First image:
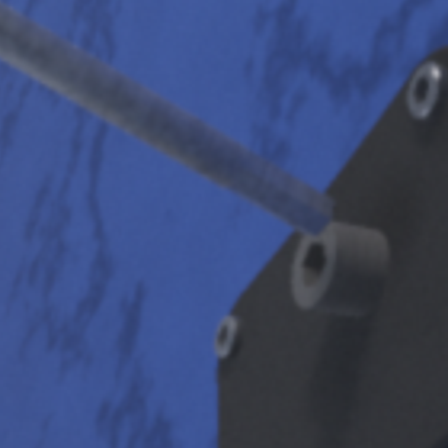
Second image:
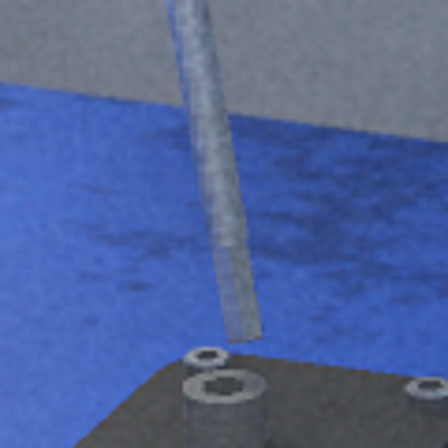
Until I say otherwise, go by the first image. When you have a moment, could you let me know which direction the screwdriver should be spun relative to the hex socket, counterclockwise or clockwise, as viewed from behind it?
Counterclockwise
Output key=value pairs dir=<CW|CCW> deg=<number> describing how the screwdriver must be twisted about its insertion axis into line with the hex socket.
dir=CCW deg=9
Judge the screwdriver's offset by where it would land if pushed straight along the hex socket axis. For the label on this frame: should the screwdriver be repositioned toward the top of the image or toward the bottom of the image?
Bottom
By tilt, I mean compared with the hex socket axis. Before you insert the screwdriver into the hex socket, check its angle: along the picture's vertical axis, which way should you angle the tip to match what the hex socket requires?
Up
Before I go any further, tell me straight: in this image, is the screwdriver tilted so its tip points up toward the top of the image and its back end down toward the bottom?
No
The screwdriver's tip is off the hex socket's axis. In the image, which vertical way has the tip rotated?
Down
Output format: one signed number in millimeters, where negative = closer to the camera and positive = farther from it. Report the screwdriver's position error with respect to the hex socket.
-4
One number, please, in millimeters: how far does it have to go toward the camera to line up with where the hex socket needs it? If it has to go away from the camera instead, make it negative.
-4 mm
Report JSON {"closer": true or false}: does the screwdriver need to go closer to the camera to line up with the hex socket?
{"closer": false}
